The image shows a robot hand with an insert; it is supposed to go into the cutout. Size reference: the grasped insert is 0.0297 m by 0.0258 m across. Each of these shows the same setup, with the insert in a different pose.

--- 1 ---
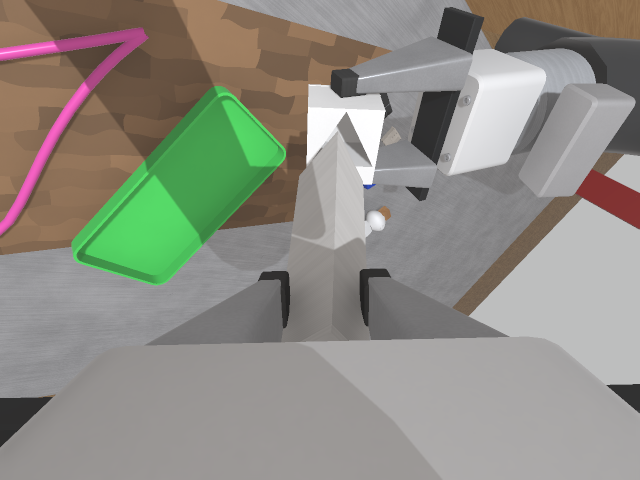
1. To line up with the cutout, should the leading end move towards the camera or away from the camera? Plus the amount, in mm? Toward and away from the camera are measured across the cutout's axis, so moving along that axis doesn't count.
Away, 6 mm
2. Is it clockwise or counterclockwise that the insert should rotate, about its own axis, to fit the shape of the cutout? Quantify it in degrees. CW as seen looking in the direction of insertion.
Counterclockwise, 2 degrees

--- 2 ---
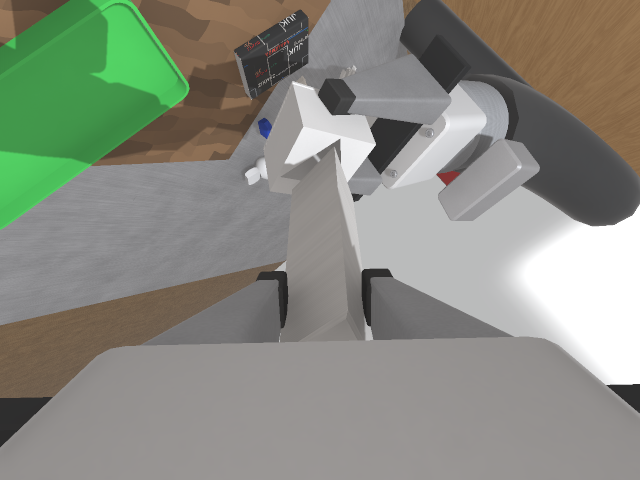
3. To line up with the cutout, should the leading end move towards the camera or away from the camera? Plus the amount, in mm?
Towards, 3 mm
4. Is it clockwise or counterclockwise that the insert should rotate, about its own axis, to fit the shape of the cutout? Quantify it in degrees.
Clockwise, 14 degrees

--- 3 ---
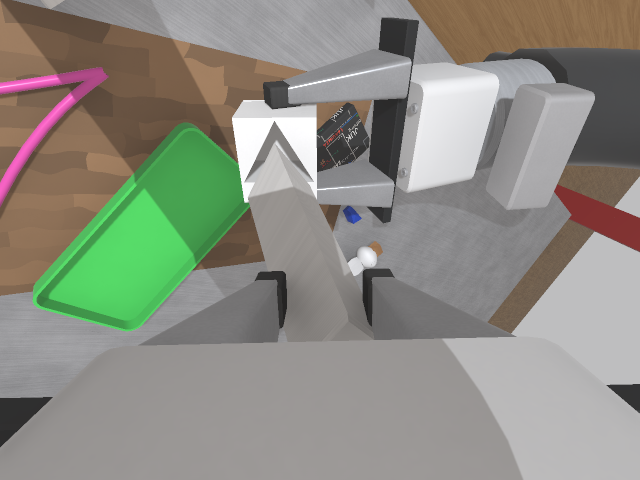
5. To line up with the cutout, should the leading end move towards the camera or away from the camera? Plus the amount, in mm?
Towards, 3 mm
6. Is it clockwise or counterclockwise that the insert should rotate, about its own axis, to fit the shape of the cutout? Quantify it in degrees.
Clockwise, 2 degrees

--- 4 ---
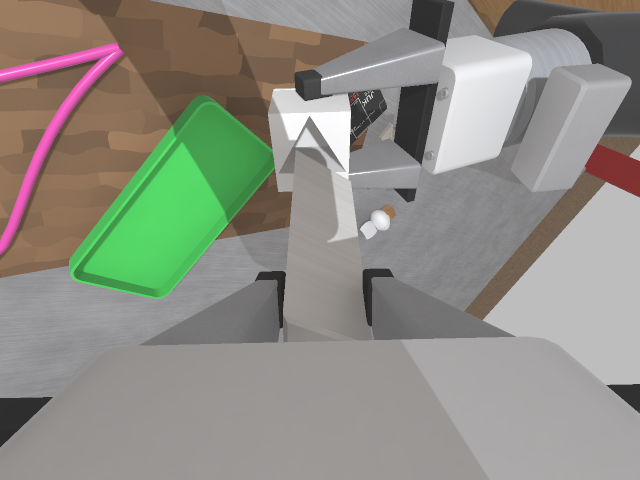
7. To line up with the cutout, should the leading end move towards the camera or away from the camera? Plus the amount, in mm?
Towards, 7 mm
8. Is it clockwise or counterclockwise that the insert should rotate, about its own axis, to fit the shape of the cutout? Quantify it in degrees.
Clockwise, 25 degrees

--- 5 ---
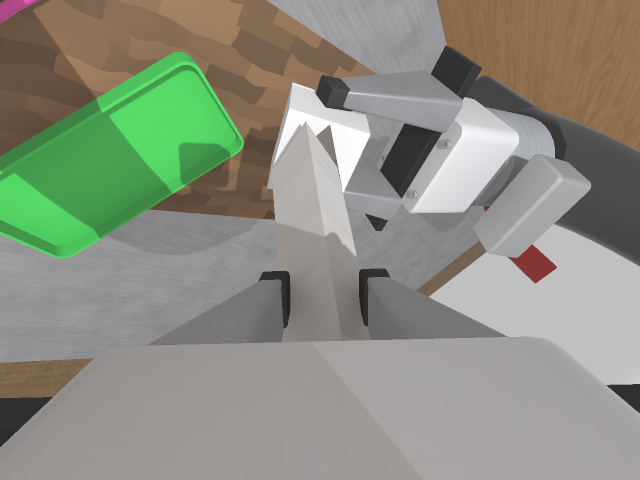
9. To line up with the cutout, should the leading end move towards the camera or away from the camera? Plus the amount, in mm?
Away, 7 mm
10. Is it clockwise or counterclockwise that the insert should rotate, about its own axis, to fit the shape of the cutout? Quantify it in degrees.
Clockwise, 17 degrees

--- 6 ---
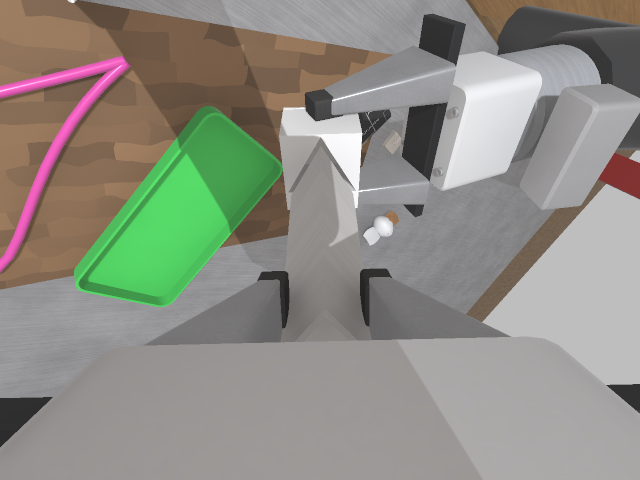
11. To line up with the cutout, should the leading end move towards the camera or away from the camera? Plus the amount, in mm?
0 mm
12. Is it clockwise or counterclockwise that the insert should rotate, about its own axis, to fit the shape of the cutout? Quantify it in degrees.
0 degrees

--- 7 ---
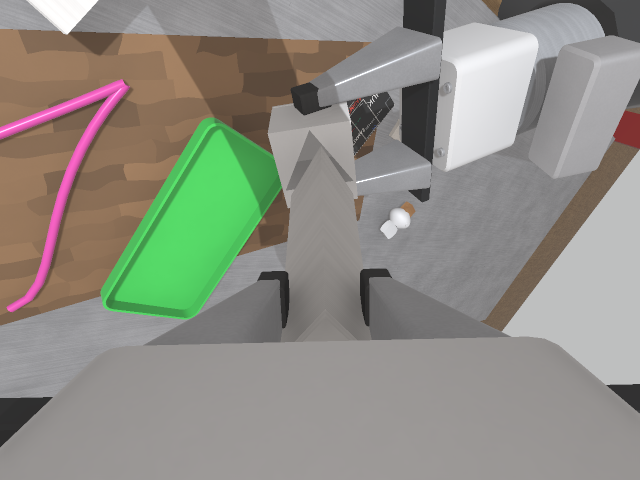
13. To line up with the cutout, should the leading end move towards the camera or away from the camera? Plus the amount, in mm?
Towards, 3 mm
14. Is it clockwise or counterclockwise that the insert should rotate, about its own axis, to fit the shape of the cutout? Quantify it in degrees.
Counterclockwise, 7 degrees

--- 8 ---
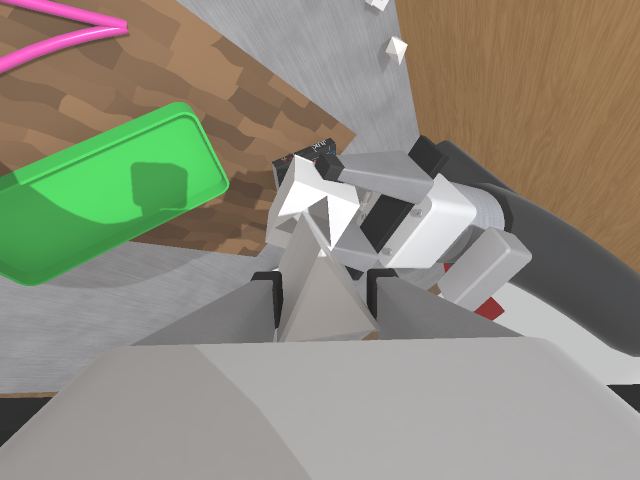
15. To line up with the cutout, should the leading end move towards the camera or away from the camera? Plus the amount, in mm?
Towards, 6 mm
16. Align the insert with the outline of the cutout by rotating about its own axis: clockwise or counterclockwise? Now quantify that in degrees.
Clockwise, 29 degrees
